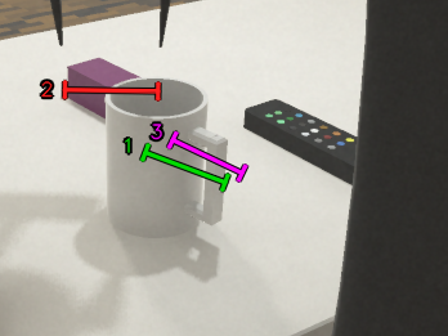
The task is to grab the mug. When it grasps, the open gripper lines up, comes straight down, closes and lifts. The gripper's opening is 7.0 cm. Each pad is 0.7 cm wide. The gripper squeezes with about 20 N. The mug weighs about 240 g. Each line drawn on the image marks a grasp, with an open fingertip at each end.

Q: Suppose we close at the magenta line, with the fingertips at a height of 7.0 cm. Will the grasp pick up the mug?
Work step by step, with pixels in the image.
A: Open fingertips: (172, 140) and (242, 173)
Way in: clear.
The fingers overlap it by 3.2 cm from their tips.
Width at the pads: 3.1 cm
Once gripped, the pads press on it about 5° from head-on.
Weight: about 240 g
Center of mass: (160, 167), 4.4 cm horizontally from the middle of where it's gripped
The pads can hold that.
Answer: Yes.
